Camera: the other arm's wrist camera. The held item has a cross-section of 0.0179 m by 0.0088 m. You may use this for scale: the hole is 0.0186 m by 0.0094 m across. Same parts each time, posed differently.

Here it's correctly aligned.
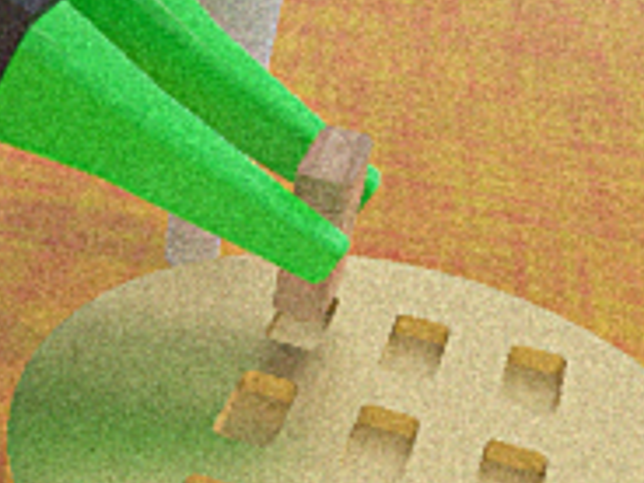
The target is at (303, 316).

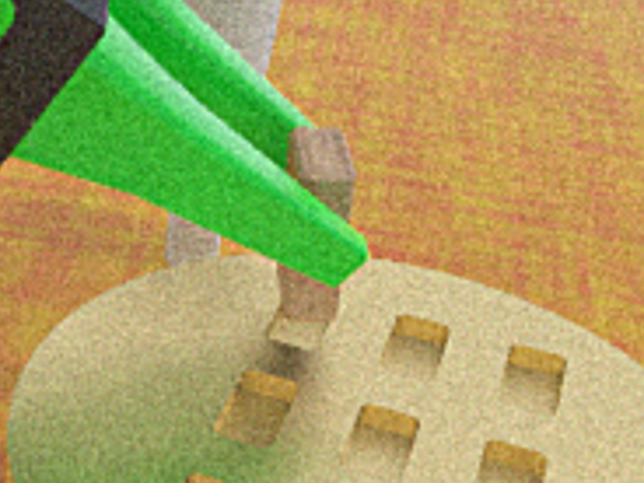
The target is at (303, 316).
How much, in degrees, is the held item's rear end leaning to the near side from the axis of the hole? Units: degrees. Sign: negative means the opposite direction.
-0.6

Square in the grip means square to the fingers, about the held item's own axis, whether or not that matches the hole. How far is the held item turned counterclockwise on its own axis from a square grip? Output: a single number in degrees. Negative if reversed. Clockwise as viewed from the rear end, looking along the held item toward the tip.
0.5

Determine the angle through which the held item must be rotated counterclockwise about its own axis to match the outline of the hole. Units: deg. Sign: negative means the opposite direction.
-19.9

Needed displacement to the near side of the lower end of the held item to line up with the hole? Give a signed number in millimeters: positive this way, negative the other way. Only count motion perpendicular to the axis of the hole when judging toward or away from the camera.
-2.6

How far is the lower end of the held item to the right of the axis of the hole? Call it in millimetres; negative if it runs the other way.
-0.3

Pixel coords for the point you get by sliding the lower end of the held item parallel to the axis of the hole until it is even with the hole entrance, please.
(299, 324)

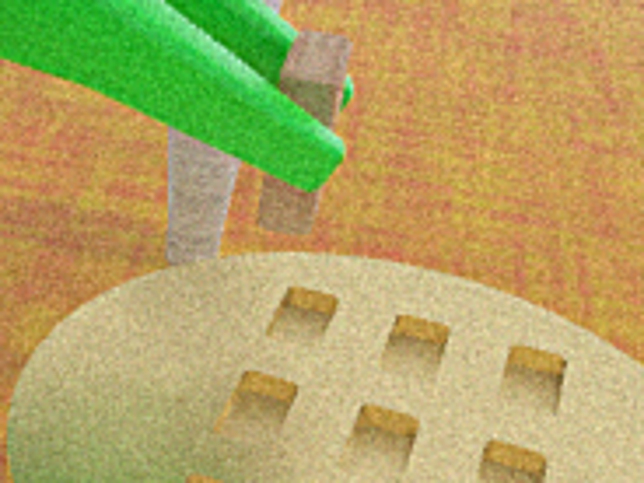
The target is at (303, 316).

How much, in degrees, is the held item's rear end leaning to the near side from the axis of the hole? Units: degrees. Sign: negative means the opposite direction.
0.0

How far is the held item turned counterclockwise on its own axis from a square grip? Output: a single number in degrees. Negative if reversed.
-3.8

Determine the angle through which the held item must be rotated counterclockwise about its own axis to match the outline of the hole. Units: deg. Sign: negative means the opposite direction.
-5.9

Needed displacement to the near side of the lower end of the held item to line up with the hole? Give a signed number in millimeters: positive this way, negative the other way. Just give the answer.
-1.5

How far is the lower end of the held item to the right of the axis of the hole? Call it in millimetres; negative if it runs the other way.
-5.6

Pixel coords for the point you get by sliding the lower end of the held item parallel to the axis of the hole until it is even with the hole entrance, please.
(270, 315)

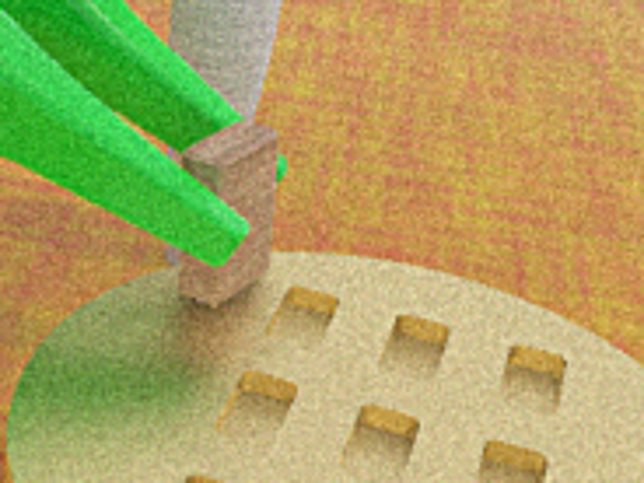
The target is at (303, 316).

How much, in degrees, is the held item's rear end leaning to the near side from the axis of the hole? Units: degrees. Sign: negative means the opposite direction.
-3.1

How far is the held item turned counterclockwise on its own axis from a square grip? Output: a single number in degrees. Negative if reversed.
-16.9

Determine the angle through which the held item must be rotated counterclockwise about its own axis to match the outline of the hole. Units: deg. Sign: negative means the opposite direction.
17.0

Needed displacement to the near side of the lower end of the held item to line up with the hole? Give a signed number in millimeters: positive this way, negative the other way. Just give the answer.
5.6

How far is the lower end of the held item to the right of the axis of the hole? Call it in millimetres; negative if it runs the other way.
-14.3

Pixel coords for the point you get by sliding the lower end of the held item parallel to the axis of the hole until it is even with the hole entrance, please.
(224, 285)

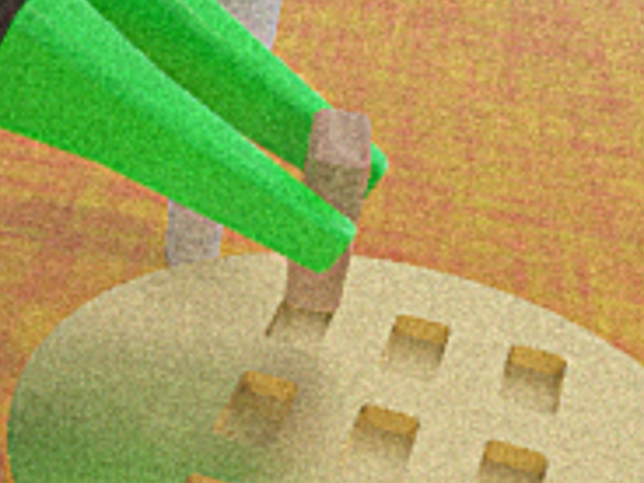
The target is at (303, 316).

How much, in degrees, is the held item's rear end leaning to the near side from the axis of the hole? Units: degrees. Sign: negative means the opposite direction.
0.0

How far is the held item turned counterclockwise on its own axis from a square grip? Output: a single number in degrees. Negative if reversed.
12.8

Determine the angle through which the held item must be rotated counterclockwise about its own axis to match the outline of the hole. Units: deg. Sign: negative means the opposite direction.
-12.8

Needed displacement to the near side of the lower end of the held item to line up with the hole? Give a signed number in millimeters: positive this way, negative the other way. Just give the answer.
-5.3

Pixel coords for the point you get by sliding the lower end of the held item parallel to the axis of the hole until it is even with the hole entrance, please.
(302, 333)
